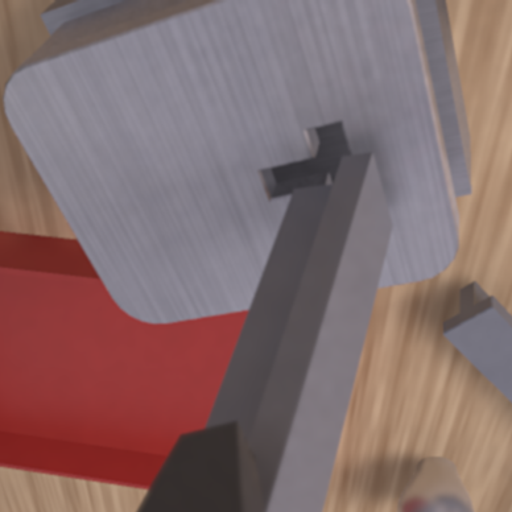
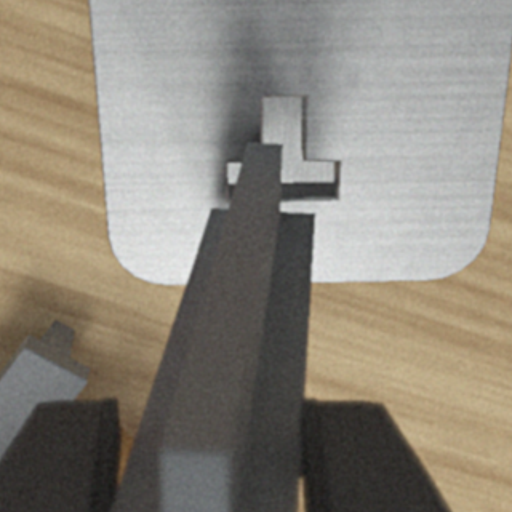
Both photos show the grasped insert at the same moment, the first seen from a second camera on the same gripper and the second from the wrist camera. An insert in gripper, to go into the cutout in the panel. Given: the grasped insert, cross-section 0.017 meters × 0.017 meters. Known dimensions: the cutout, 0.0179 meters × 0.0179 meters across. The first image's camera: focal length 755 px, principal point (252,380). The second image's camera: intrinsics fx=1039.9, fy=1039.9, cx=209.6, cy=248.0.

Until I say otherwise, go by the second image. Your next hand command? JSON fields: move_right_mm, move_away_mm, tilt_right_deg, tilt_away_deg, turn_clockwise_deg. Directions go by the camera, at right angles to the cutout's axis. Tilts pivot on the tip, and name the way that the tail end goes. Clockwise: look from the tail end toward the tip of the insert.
{"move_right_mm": 3.9, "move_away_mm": -5.5, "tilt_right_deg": 5, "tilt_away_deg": 8, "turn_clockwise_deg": -1}
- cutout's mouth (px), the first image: (308,176)
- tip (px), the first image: (340,194)
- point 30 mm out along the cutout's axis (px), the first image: (283,268)
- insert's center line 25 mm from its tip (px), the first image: (310,287)
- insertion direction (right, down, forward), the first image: [0.19, -0.70, 0.69]
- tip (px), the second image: (263,193)
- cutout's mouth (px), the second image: (283,150)
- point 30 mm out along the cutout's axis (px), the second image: (295,241)
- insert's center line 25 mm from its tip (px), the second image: (251,252)
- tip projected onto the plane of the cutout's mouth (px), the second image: (262,183)
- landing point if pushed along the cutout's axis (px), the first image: (342,184)
